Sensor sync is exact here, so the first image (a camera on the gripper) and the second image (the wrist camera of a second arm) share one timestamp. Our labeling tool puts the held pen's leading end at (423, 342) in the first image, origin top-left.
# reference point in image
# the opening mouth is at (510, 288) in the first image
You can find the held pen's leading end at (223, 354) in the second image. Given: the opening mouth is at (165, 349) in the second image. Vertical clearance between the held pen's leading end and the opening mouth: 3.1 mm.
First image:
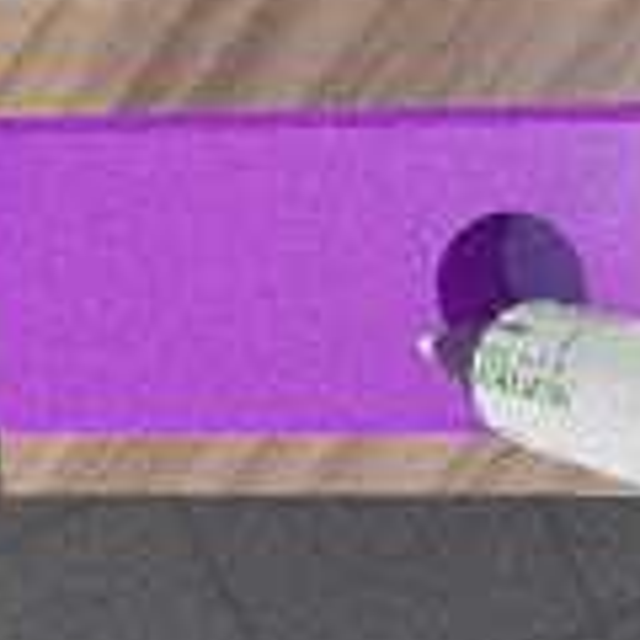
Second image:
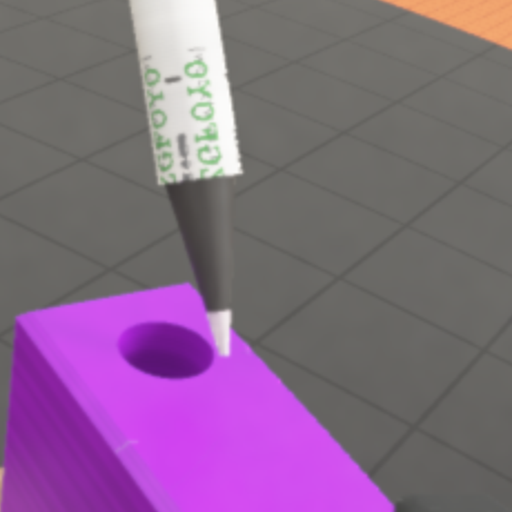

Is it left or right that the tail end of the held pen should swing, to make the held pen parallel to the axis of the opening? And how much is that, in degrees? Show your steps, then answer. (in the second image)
Leading end at (223, 354)
30 mm back along its center line: (191, 119)
If it were straight, that would be at (266, 142)
The difference has a component of 78.4 px left
At about 8.36 px/mm, that's 78.4 / 8.36 = 9.4 mm
Its tail end leans asin(9.4 / 30) = 18° that way, so its leading end points right
So: right, 18°
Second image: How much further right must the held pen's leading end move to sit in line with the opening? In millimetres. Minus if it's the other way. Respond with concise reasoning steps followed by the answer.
Leading end at (223, 354), opening at (165, 349)
Gap along the axis ≈ 3.1 mm
Pushed straight in, it lands at (219, 374)
Its miss has a component of 57.5 px right
Scale that way ≈ 7.69 px/mm
Offset = 57.5 / 7.69 = 7.5 mm
So: -7.5
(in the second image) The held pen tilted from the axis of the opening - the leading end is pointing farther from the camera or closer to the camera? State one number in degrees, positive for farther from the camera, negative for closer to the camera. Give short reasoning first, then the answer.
If it were straight, the held pen would be seen about 56° from end-on
It's seen about 83° from end-on
Its tail end leans 83 - 56 = 27° farther from the camera, so its leading end points closer to the camera
So: -27
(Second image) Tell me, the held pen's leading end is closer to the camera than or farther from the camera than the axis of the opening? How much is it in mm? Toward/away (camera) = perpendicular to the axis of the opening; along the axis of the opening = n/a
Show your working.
Leading end at (223, 354), opening at (165, 349)
Gap along the axis ≈ 3.1 mm
Pushed straight in, it lands at (219, 374)
Its miss has a component of 14.0 px closer to the camera
Scale that way ≈ 4.42 px/mm
Offset = 14.0 / 4.42 = 3.2 mm
So: closer, 3.2 mm
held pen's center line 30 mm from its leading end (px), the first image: (584, 386)
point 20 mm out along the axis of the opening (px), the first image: (472, 311)
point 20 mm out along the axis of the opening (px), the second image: (188, 216)
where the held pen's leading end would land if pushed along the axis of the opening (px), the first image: (430, 338)
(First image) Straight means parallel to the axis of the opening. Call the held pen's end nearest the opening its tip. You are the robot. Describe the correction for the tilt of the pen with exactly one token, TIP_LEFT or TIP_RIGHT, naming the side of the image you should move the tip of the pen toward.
TIP_RIGHT
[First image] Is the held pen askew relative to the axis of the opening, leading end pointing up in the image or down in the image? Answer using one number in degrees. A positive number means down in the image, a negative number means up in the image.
0
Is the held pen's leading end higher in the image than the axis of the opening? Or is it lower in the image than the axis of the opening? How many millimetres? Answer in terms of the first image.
lower, 4.3 mm
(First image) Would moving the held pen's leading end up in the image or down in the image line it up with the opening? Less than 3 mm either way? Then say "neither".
up
